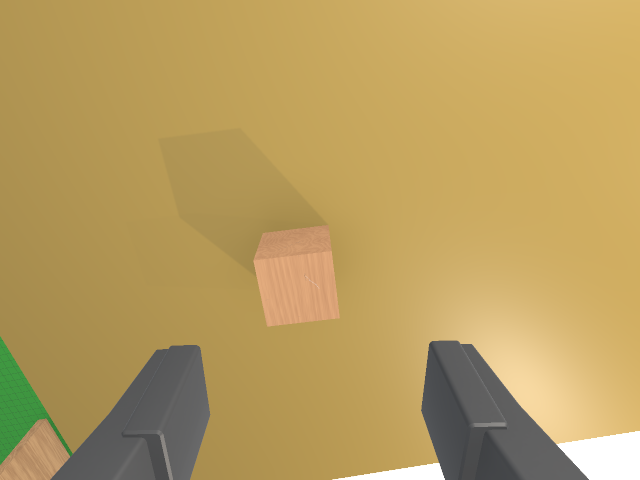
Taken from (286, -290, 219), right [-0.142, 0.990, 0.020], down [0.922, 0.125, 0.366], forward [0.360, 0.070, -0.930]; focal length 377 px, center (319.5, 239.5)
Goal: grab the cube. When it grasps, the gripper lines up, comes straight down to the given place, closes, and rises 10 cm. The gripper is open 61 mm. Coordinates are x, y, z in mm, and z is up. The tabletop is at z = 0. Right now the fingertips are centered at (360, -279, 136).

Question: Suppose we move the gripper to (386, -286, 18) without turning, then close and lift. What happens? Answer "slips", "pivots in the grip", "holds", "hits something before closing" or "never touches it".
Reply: holds

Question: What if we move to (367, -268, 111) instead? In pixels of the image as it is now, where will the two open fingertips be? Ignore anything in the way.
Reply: (256, 351) and (431, 348)

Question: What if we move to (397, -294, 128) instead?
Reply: (163, 449) and (348, 445)

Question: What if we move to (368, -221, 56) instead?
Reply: (366, 291) and (488, 289)

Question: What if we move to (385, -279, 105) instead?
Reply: (225, 375) and (385, 372)

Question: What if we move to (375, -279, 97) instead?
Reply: (231, 340) and (387, 337)

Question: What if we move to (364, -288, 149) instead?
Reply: (155, 430) and (401, 425)

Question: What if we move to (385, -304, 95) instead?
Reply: (166, 353) and (319, 350)
